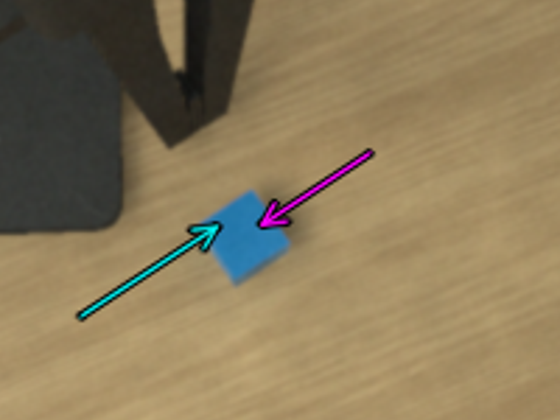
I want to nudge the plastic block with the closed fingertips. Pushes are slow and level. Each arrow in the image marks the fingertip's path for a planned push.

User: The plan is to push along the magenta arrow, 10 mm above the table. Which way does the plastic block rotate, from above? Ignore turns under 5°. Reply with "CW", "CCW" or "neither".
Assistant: neither
